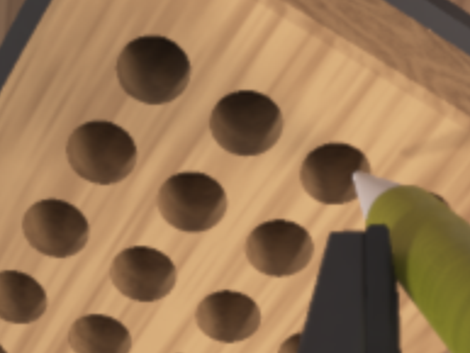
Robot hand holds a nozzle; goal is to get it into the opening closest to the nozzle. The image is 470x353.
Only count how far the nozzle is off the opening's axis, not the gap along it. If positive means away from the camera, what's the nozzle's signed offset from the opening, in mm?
-2.5 mm
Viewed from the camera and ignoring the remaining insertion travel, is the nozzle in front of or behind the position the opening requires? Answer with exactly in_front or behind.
in_front
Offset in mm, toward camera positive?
2.5 mm
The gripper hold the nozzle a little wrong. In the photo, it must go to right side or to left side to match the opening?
Left side
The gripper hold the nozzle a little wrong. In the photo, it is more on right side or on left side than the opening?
Right side
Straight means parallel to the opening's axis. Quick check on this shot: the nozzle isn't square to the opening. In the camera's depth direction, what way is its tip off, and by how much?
Away from the camera, 20°
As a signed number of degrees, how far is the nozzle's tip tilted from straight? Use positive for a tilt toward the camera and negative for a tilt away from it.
-20°
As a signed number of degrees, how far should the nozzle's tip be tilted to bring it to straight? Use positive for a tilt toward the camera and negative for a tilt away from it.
+20°
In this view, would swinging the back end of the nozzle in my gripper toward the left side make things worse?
No
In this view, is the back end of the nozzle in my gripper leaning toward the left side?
No
